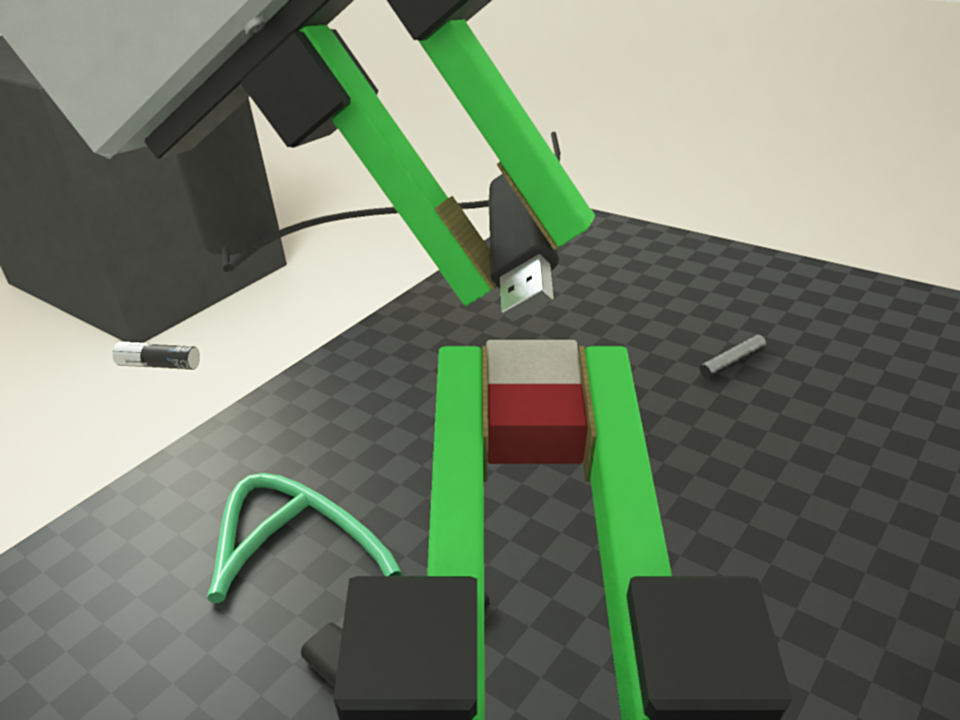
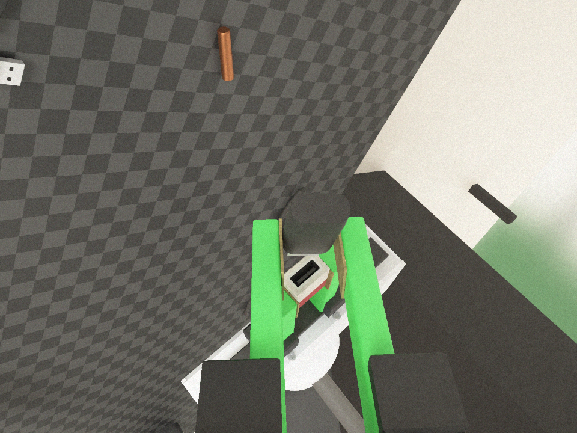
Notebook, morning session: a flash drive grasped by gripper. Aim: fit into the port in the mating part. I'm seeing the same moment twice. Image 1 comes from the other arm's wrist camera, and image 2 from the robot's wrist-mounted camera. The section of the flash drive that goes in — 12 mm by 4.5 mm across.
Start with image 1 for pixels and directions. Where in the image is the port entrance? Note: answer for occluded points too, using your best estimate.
[530, 358]
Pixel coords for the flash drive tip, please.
[527, 306]
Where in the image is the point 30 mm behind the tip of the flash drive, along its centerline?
[521, 221]
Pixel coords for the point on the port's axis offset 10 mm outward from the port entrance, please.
[528, 327]
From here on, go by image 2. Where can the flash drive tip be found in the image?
[302, 249]
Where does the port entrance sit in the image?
[305, 273]
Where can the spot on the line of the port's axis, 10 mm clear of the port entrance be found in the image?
[306, 265]
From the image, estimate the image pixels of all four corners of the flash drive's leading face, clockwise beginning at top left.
[286, 244], [318, 243], [318, 255], [286, 256]
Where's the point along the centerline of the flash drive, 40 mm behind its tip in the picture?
[317, 216]
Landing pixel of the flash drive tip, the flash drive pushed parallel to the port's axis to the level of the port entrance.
[300, 267]
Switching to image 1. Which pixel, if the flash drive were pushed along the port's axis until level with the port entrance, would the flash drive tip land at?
[531, 368]
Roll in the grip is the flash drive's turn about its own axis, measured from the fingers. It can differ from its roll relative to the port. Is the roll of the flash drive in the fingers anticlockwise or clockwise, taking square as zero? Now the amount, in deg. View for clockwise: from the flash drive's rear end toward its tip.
Clockwise, 0.2°
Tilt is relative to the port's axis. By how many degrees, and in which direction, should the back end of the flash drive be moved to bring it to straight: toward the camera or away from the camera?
6.6°, away from the camera
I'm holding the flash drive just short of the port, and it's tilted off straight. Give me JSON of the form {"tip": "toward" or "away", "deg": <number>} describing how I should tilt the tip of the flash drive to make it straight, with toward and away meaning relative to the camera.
{"tip": "toward", "deg": 6.6}
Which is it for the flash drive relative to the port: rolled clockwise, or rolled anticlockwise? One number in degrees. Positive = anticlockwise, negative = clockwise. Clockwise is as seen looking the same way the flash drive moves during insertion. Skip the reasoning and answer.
-39.2
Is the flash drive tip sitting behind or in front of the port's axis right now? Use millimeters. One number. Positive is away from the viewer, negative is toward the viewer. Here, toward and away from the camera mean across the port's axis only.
3.1
